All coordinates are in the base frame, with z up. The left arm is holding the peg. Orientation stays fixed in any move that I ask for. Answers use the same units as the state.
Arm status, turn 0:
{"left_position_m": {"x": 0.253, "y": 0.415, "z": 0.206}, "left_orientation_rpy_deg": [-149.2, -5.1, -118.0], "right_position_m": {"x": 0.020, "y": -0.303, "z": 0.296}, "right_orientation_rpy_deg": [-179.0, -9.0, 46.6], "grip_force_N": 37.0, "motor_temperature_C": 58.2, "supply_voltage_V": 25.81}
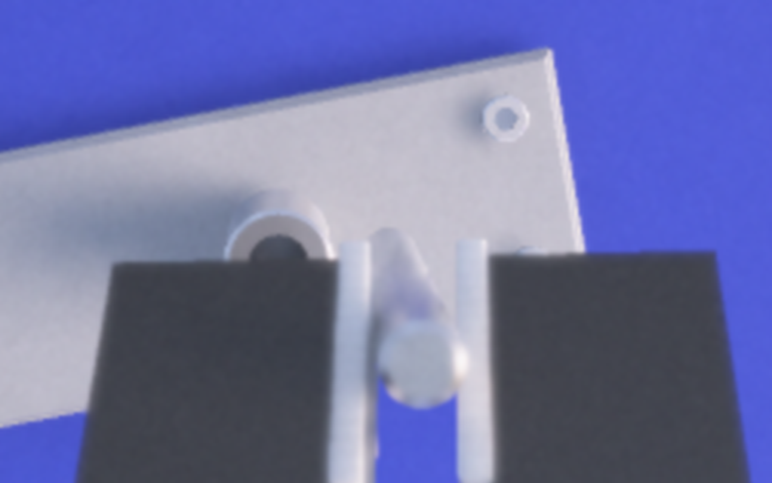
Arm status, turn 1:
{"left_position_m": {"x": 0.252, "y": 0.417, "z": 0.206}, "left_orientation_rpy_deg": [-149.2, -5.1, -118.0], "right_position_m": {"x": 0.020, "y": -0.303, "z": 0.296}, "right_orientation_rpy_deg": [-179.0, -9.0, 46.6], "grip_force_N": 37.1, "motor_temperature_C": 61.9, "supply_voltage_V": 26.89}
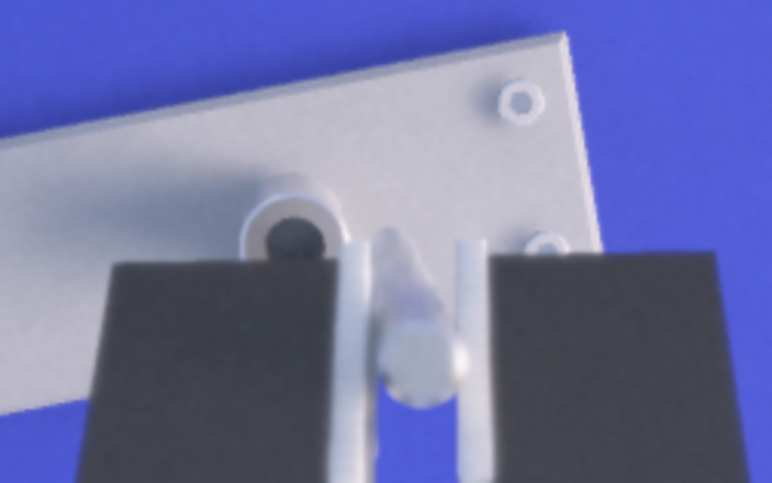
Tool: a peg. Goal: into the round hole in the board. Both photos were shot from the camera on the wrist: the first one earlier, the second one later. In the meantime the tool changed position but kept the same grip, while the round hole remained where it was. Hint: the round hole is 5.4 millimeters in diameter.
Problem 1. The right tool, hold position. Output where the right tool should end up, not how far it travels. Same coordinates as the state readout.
{"x": 0.020, "y": -0.303, "z": 0.296}
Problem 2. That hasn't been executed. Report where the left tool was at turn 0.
{"x": 0.253, "y": 0.415, "z": 0.206}
